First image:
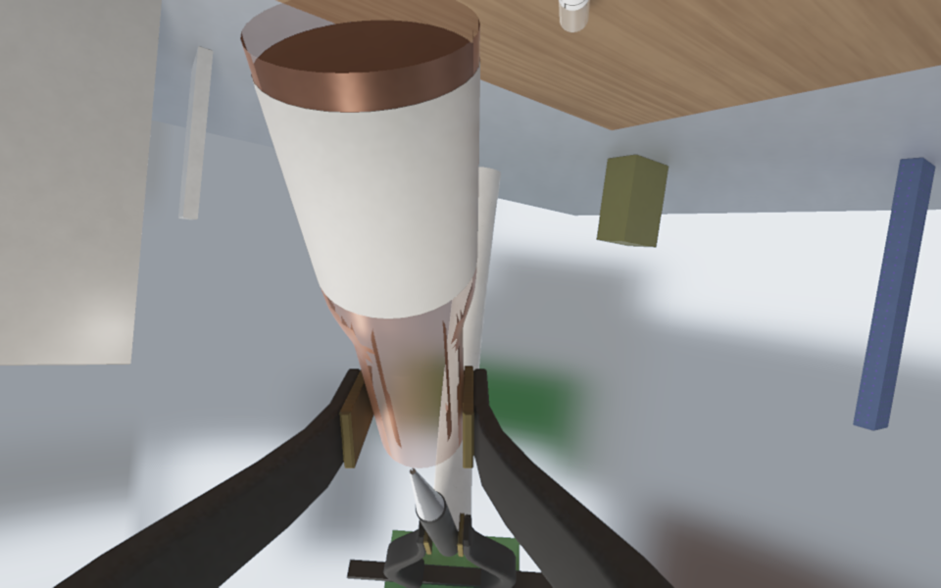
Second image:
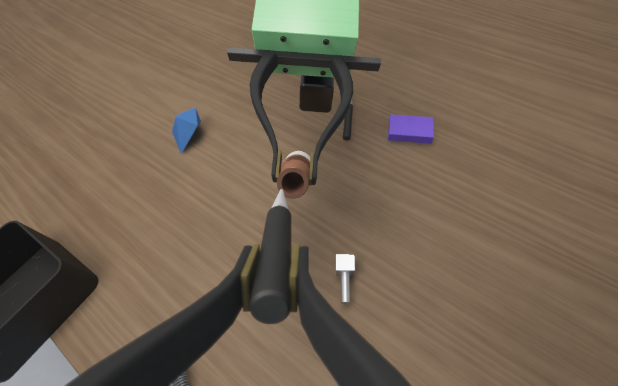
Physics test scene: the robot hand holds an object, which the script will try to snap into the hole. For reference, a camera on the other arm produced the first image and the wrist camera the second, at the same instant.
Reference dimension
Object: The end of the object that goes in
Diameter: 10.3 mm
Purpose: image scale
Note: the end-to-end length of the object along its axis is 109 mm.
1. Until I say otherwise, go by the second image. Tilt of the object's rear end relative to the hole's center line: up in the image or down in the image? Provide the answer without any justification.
down
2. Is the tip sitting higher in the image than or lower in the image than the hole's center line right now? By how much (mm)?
higher, 0.4 mm
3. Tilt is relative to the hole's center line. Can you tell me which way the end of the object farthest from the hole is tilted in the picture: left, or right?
Right
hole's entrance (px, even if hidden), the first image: [422, 428]
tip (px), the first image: [412, 471]
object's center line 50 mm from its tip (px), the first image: [433, 512]
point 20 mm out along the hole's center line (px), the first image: [427, 460]
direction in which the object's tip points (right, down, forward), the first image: [-0.07, -0.61, -0.79]
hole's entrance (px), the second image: [292, 183]
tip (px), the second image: [281, 190]
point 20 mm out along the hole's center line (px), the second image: [290, 189]
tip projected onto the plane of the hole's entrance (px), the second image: [285, 182]
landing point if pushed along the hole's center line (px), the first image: [403, 428]
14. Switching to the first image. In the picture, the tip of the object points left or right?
left
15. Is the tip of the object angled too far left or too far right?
Too far left
